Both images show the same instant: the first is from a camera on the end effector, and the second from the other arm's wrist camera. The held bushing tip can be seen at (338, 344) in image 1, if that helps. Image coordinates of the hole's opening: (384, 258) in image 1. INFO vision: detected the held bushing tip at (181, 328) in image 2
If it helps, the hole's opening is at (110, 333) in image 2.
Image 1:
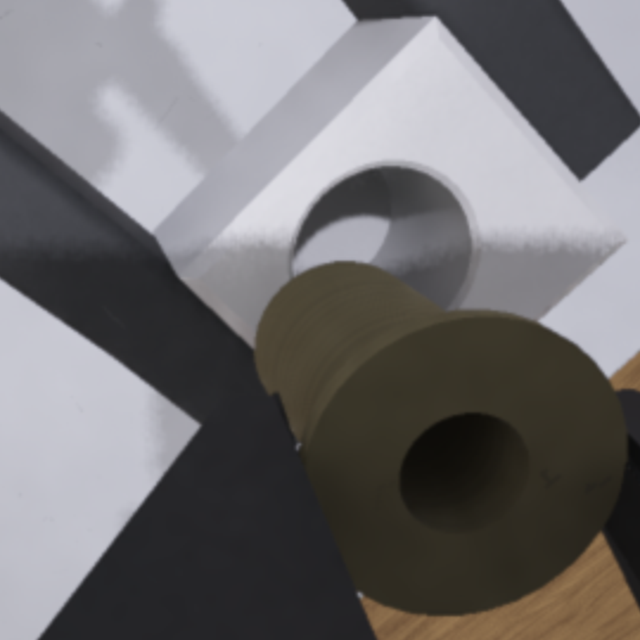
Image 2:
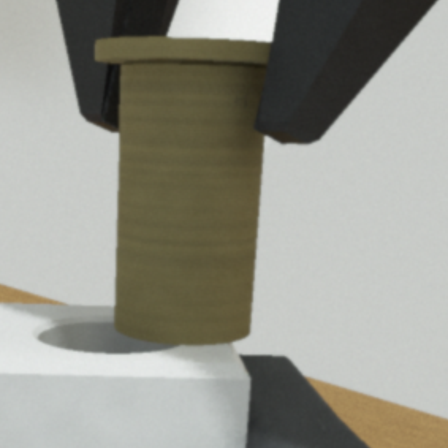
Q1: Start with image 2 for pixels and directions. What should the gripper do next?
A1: Shift the held bushing 8.7 mm to the left and 3.5 mm nearer to the camera. Then slide it straight in.
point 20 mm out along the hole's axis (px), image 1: (462, 308)
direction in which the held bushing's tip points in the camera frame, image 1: [-0.03, -0.33, 0.94]
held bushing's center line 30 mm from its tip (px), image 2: (194, 70)
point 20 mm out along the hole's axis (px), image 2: (114, 162)
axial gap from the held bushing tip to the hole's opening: 0.1 mm
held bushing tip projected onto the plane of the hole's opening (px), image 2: (181, 329)
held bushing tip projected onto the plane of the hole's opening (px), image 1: (337, 343)
